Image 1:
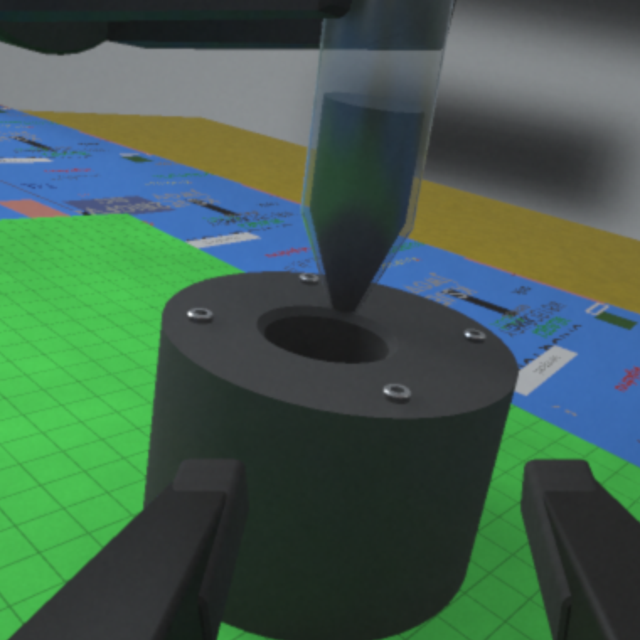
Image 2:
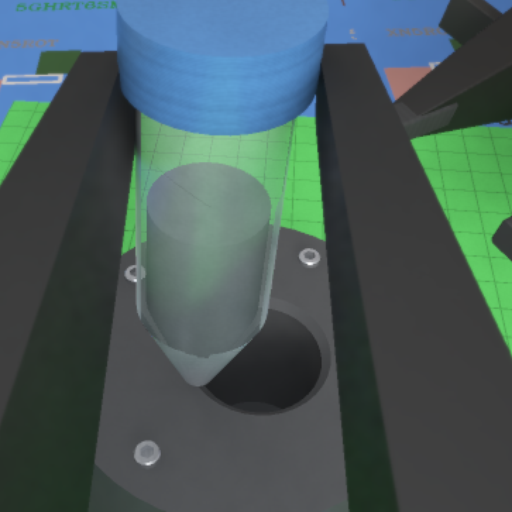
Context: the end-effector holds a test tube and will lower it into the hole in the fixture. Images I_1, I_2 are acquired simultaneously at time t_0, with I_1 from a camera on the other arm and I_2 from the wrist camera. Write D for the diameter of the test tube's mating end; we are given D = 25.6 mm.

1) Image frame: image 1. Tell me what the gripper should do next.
Swing the test tube's upper end 3° further from the camera, pivoting on its tip. Move the test tube 2.5 mm to the left and 14.1 mm nearer to the camera. Then push it straight in.
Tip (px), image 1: [343, 311]
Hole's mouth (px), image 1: [328, 332]
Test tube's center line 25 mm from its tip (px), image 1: [358, 209]
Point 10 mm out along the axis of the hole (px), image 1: [335, 289]
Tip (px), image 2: [197, 373]
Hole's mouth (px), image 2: [258, 351]
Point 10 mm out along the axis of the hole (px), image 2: [259, 321]
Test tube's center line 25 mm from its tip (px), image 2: [202, 293]
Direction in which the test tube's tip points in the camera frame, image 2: [-0.04, 0.79, 0.61]
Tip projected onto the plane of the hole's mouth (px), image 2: [197, 374]
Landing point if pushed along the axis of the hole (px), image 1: [343, 312]
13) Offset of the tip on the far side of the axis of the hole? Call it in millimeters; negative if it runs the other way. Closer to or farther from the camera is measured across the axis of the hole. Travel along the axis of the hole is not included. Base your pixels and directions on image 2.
-6.0
